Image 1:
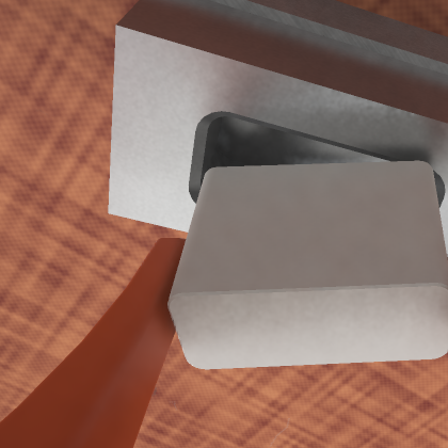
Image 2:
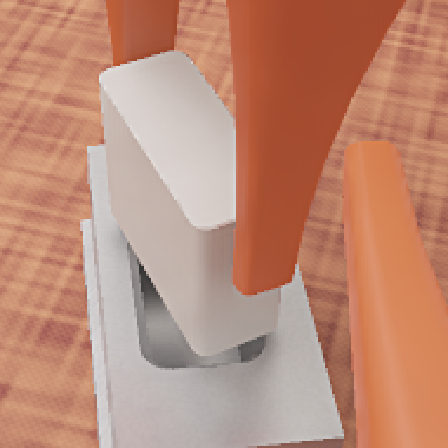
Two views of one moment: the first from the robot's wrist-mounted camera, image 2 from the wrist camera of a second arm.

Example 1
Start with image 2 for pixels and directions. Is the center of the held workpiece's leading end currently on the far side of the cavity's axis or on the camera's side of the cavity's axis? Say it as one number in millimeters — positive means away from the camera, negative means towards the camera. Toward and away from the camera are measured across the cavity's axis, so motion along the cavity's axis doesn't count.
-1
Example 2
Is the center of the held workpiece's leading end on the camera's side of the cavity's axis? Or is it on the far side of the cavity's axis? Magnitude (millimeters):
1 mm to the camera's side
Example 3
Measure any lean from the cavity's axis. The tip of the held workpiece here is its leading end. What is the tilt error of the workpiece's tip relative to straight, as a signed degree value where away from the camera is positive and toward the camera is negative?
+4°
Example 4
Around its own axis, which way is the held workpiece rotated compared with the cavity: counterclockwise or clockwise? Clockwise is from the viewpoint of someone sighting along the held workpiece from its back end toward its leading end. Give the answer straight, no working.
Counterclockwise
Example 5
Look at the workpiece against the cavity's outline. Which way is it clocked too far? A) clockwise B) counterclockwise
B
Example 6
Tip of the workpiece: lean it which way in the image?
Left
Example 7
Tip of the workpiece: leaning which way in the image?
Right
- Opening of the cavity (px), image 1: [317, 191]
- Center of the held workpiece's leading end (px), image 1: [322, 201]
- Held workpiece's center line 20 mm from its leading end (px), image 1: [318, 267]
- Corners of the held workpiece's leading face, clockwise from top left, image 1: [201, 166], [433, 159], [431, 232], [219, 240]
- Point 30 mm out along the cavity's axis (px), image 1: [302, 287]
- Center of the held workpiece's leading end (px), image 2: [191, 263]
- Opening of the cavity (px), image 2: [190, 269]
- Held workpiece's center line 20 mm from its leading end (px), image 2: [190, 192]
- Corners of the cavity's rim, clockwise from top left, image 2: [129, 195], [222, 189], [258, 354], [152, 363]
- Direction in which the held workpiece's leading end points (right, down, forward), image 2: [-0.05, 0.67, 0.74]
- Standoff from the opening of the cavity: 3 mm
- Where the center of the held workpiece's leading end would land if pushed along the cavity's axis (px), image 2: [191, 274]
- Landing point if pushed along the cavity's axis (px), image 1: [323, 193]
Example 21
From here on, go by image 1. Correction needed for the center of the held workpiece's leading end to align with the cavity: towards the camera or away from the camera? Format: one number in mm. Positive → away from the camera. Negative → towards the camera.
0
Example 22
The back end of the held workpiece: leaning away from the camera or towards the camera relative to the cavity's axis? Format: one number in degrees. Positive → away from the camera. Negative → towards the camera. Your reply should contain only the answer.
3
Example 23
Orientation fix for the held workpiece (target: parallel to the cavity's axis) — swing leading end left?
No
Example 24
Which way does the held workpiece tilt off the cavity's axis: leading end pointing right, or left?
Left
